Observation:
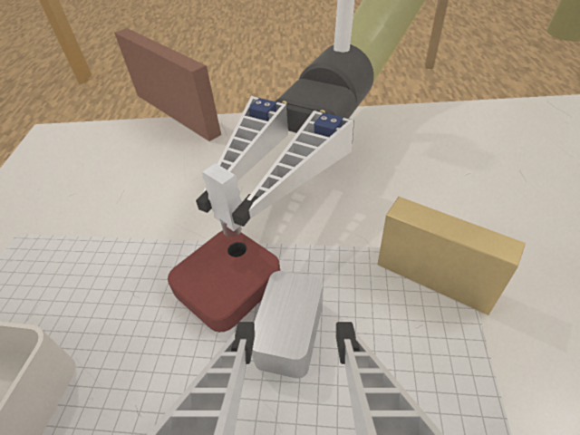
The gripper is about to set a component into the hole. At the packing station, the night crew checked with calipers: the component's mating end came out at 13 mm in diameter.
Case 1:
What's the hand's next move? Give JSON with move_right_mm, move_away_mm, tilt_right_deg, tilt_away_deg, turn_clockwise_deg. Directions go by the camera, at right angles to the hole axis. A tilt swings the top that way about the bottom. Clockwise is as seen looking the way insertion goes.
{"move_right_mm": 0.0, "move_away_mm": 0.0, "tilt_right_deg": 0, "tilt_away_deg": 0, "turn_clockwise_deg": 0}
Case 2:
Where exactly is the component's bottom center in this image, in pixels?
[232, 230]
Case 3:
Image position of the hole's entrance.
[237, 249]
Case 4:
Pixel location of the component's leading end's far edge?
[231, 224]
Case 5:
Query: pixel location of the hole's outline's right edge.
[246, 247]
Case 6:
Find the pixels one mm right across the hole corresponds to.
1.4
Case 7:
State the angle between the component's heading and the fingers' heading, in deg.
90.0
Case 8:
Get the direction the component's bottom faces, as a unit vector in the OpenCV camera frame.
[0.05, 0.69, 0.72]
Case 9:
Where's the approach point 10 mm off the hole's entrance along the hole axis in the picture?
[235, 240]
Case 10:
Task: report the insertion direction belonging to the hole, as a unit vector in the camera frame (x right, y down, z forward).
[0.05, 0.69, 0.72]
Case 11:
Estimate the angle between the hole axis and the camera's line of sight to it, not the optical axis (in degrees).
40.5
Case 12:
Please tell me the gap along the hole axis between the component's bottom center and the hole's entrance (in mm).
21
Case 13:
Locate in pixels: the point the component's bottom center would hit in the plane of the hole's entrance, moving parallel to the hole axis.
[237, 249]
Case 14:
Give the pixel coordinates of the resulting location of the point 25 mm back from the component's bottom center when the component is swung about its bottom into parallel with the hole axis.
[226, 204]
